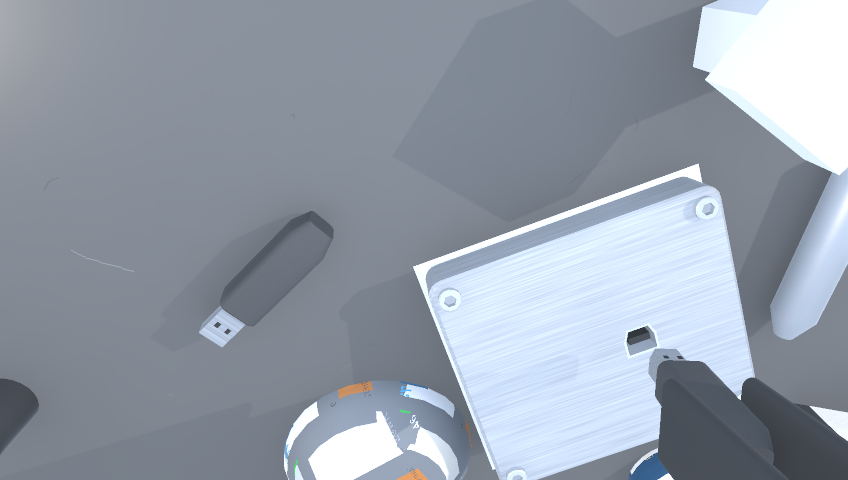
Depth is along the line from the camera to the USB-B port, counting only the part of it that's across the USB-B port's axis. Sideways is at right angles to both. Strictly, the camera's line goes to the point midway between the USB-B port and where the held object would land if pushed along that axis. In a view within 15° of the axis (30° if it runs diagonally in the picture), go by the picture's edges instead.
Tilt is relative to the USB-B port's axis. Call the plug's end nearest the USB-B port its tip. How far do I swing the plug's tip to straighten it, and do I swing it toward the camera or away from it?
9°, toward the camera

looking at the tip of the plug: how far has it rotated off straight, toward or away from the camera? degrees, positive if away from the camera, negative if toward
+9°

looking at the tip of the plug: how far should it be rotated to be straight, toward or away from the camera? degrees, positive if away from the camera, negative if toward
-9°

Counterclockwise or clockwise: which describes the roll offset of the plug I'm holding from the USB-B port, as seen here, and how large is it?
Clockwise, 20°.

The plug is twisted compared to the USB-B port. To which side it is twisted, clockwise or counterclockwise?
Clockwise

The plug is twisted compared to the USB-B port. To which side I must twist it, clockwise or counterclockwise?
Counterclockwise

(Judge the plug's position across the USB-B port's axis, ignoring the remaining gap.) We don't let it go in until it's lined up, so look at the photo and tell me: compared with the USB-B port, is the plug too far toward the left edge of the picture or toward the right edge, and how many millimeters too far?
Toward the right edge, 0.9 mm

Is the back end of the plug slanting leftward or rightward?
It slants leftward.

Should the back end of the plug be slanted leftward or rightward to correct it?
It should be slanted rightward.

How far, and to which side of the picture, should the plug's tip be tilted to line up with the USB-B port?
2° to the left
